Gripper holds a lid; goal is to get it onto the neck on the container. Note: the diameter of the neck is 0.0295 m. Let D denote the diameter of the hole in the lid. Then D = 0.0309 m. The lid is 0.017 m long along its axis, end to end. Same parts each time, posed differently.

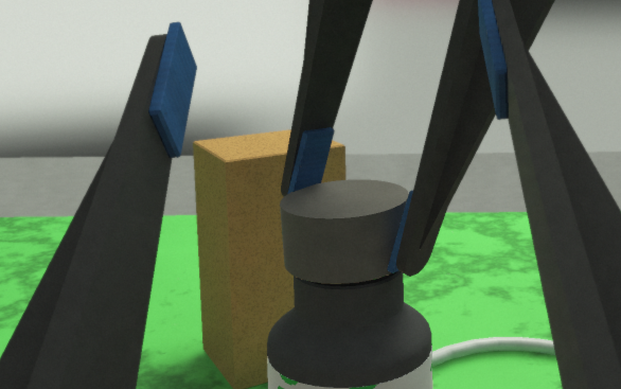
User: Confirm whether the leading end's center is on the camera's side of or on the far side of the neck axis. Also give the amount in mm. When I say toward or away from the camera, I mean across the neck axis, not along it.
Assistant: 0.0 mm
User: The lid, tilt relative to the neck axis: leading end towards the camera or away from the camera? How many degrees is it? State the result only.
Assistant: Away, 1°
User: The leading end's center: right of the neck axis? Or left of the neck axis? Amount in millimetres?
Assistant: Right, 0.1 mm
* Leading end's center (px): (348, 258)
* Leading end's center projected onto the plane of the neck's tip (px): (348, 266)

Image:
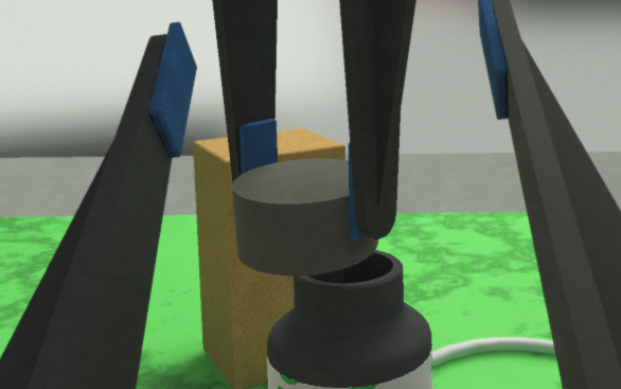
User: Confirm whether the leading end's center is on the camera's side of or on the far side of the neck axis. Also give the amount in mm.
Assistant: Camera's side, 18.4 mm
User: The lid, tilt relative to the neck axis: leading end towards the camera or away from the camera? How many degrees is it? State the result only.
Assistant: Away, 3°
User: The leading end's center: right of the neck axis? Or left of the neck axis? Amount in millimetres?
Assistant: Left, 10.0 mm
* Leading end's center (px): (308, 246)
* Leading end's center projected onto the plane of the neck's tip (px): (310, 295)

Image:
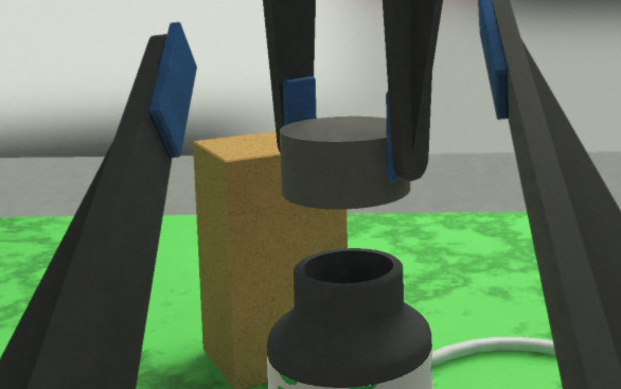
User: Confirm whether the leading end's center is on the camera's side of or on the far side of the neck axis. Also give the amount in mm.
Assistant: 0.0 mm
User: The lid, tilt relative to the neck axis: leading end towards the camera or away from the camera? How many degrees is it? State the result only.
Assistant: 0°
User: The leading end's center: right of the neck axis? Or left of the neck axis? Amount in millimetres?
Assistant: 0.0 mm
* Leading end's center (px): (346, 190)
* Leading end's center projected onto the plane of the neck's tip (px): (348, 266)

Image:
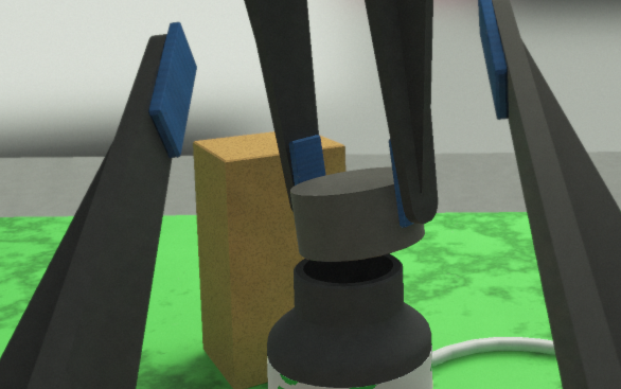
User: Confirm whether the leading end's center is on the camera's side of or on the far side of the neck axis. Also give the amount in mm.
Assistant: Far side, 0.8 mm
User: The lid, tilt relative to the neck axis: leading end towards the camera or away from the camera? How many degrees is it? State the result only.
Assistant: Towards, 5°
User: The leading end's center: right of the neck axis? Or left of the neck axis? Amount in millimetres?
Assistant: Right, 3.9 mm
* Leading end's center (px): (362, 242)
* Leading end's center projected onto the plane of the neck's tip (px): (363, 264)

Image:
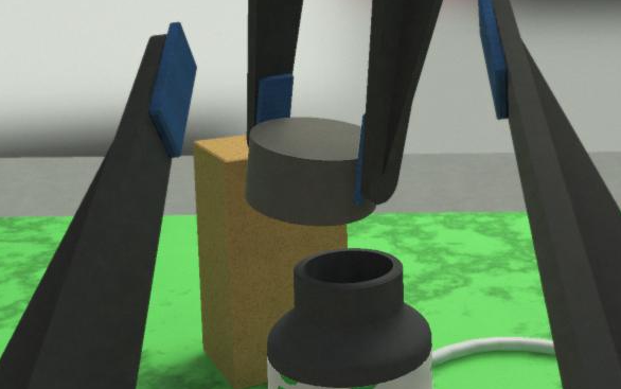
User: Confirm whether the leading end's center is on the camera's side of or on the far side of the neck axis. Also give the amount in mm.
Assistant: Camera's side, 2.9 mm
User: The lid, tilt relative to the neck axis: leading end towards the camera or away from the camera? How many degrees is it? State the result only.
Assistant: Away, 7°
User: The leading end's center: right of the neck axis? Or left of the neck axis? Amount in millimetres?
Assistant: Left, 9.3 mm
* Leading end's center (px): (311, 199)
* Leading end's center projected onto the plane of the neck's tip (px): (313, 271)

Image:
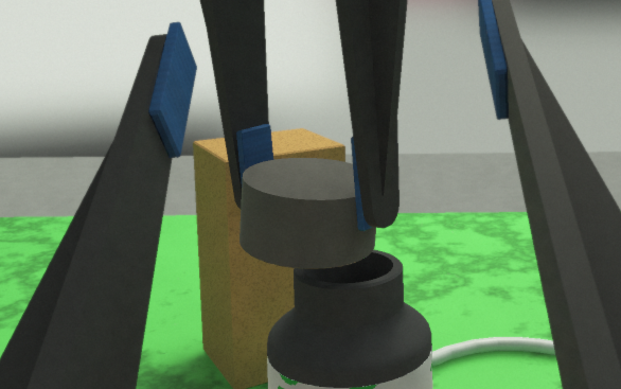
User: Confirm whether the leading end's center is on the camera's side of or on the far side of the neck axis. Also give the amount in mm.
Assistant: Camera's side, 10.2 mm
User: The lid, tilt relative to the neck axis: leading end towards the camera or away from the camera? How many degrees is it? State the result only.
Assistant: Away, 3°
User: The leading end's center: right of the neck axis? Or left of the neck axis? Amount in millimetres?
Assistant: Left, 10.3 mm
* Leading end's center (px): (308, 241)
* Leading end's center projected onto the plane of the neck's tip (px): (309, 282)

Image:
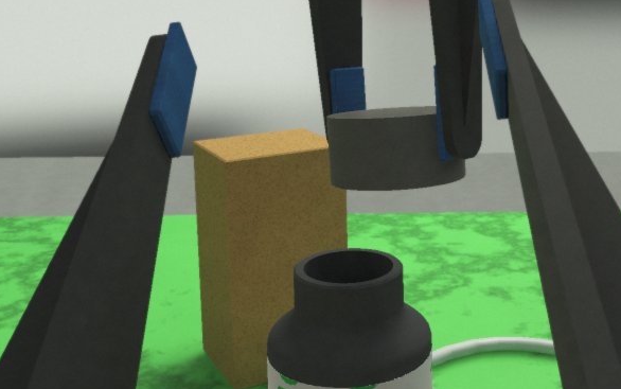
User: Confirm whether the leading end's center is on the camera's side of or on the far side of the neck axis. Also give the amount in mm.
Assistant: Camera's side, 10.7 mm
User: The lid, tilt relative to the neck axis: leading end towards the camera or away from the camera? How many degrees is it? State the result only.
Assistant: Towards, 6°
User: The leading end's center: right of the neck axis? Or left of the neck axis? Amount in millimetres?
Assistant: Right, 13.5 mm
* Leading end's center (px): (398, 179)
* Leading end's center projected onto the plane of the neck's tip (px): (399, 279)

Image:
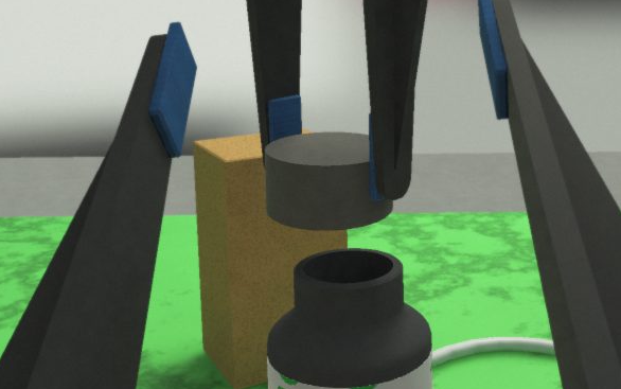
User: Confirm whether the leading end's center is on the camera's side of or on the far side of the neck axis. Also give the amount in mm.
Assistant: Far side, 4.0 mm
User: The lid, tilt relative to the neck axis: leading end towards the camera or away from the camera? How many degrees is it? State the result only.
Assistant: Away, 3°
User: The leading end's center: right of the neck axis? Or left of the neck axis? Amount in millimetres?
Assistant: Left, 4.5 mm
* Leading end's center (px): (330, 208)
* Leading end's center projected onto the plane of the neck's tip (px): (331, 261)
